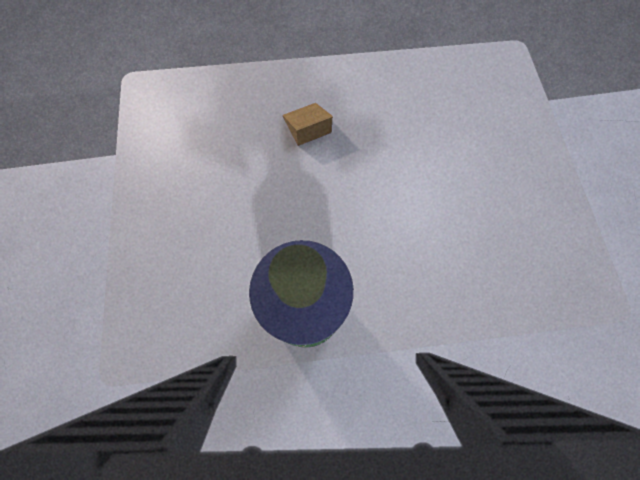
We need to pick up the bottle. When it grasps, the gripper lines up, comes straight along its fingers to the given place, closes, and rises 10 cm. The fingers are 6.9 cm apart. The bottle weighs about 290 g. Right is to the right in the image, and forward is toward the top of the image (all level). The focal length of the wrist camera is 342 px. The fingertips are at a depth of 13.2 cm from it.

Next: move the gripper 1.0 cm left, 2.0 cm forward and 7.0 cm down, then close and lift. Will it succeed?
No

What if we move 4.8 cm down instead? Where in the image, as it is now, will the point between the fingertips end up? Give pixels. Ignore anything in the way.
(323, 357)

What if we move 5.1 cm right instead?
(458, 359)

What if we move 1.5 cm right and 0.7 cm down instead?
(363, 359)

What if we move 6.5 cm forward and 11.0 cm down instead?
(321, 265)

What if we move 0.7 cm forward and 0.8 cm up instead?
(326, 340)

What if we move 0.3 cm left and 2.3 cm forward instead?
(318, 299)
